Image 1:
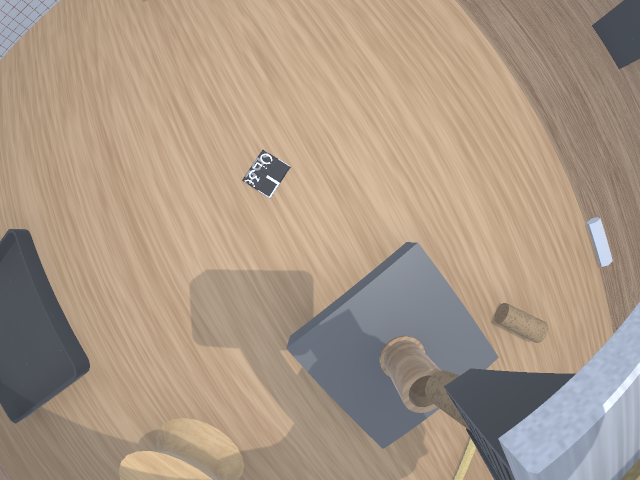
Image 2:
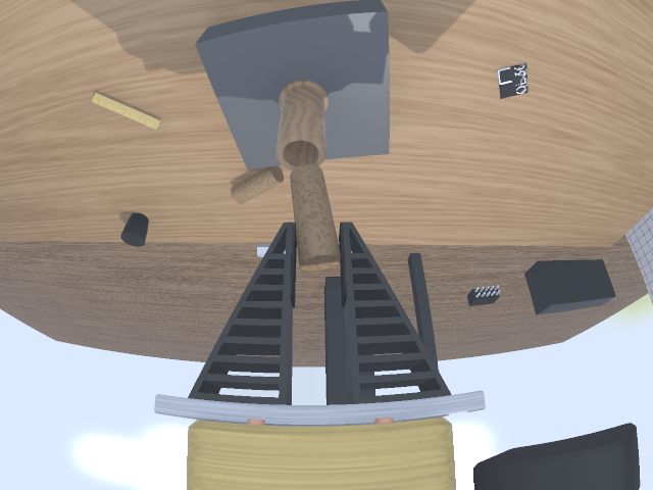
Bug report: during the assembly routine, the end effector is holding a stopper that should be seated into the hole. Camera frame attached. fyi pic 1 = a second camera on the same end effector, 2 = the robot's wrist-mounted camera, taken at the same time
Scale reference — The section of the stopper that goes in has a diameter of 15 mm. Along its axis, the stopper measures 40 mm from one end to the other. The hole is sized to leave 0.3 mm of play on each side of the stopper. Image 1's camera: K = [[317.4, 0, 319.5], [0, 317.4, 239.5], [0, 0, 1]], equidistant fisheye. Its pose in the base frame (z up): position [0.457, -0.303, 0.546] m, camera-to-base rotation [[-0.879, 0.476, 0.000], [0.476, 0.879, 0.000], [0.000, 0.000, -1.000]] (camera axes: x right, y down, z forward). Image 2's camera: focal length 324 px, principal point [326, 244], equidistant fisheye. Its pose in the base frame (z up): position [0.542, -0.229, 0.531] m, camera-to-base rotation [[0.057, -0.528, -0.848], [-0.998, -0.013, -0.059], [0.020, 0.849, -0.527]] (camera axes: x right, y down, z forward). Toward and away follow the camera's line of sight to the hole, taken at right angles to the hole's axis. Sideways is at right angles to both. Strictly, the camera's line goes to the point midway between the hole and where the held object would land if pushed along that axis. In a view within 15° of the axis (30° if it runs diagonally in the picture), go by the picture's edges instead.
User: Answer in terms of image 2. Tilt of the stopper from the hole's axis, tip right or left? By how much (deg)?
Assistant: left, 9°

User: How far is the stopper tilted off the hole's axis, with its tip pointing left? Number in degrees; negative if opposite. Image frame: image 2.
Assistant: +9

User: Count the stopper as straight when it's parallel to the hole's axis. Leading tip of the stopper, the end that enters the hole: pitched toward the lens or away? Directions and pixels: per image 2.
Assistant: Toward the lens

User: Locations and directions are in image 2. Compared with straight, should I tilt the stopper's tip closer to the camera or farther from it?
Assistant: Farther from the camera.

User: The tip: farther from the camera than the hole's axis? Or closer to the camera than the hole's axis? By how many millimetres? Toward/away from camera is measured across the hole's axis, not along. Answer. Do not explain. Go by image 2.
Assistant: farther, 5.5 mm

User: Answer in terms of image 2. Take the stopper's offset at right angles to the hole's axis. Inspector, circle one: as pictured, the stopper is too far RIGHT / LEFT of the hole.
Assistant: Right

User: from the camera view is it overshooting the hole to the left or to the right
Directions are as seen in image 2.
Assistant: to the right
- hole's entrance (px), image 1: [426, 391]
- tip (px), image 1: [441, 387]
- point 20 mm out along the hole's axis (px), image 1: [442, 414]
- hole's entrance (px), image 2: [300, 154]
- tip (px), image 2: [306, 175]
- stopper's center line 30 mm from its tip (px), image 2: [316, 239]
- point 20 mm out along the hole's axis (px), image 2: [299, 189]
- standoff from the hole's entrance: 6.9 mm
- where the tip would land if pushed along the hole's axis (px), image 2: [306, 163]
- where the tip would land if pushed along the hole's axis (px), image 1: [435, 380]

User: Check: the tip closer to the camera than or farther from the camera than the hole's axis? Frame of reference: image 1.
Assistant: closer

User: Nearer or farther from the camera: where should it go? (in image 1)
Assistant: farther
